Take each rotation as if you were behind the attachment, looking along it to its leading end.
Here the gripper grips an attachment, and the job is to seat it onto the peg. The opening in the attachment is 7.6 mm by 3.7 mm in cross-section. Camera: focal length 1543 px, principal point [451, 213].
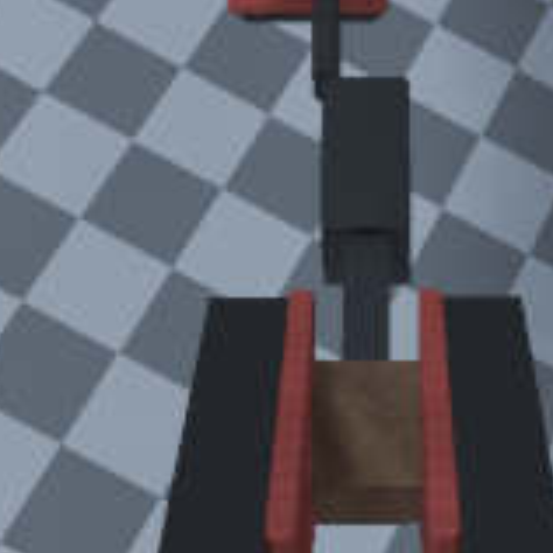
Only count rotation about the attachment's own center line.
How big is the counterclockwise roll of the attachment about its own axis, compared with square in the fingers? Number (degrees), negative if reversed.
0
